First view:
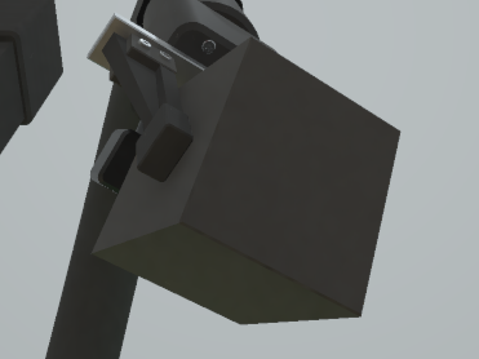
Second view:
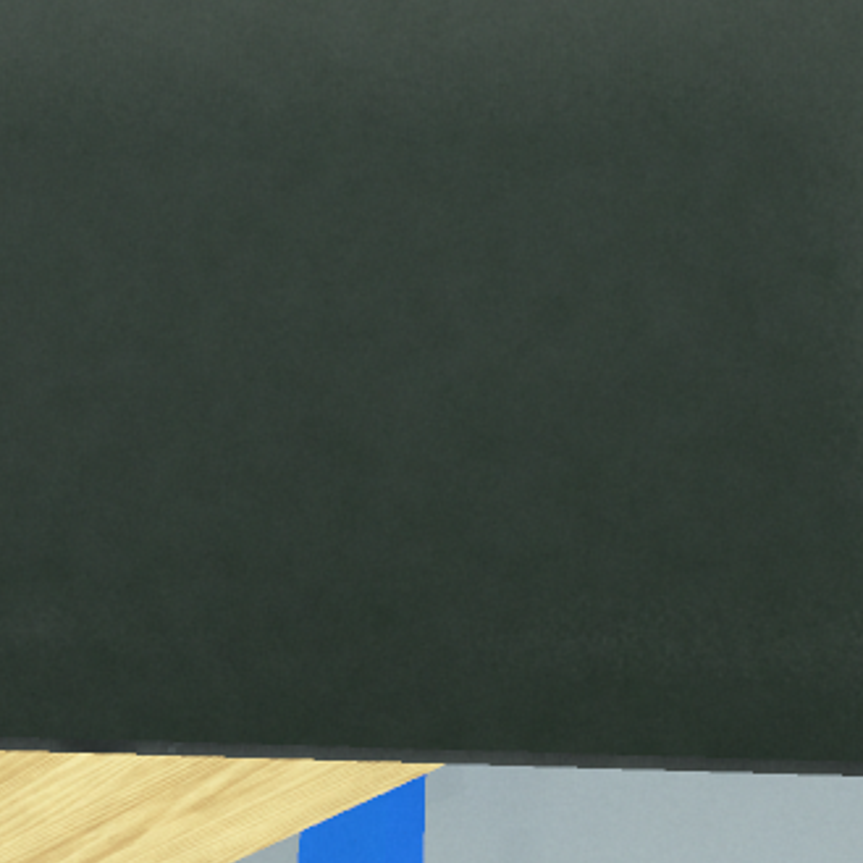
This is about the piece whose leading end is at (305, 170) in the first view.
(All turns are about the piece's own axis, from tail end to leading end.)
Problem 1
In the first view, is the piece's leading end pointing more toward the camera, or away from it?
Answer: toward
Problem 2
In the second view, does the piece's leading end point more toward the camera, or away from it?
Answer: away
